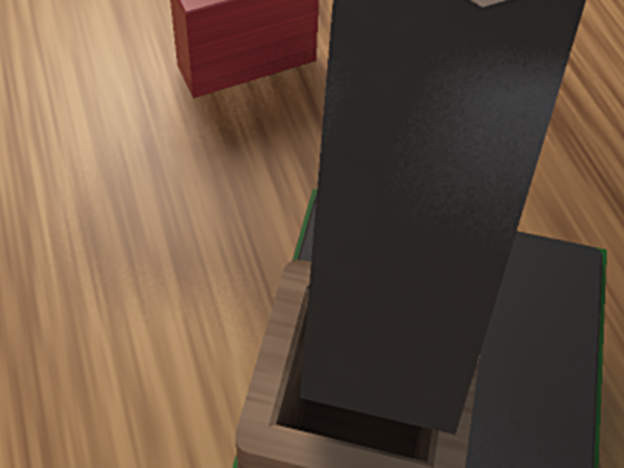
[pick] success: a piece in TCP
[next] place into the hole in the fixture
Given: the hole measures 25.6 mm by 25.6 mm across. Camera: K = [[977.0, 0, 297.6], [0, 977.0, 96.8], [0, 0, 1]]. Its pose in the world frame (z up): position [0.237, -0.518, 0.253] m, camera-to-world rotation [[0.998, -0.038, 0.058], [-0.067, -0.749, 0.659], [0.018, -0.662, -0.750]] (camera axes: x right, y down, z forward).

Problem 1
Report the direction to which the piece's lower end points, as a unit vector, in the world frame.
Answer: [-0.03, -0.10, -0.99]

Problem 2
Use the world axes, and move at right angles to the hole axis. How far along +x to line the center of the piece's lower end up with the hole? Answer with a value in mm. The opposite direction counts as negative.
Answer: -3.8

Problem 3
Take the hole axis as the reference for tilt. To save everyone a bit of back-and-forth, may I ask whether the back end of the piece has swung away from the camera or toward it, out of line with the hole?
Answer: Away

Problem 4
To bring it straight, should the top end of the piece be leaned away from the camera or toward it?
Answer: Lean it 6 degrees toward the camera.

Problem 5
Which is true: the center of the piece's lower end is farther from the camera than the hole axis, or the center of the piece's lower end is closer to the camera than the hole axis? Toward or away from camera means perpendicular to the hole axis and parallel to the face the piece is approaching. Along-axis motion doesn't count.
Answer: farther

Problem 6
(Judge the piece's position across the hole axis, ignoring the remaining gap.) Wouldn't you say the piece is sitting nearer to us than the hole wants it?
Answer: No

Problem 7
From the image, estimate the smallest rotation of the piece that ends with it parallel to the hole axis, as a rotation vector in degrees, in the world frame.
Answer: [6, -2, 0]

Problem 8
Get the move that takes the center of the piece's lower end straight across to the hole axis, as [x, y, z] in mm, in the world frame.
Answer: [-3.8, -0.9, 0.0]
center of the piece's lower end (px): (389, 349)
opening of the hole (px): (366, 370)
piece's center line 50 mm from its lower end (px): (429, 141)
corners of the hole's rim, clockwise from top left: (310, 290), (449, 321), (428, 459), (275, 422)
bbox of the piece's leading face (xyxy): [299, 275, 472, 434]
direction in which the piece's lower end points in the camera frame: [-0.04, 0.74, 0.68]
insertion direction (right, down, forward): [-0.02, 0.66, 0.75]
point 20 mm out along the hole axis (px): (374, 312)
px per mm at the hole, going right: 5.8
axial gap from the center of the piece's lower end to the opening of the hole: 5.4 mm
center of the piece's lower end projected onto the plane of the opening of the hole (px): (387, 364)
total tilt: 6 degrees
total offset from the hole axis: 3.9 mm
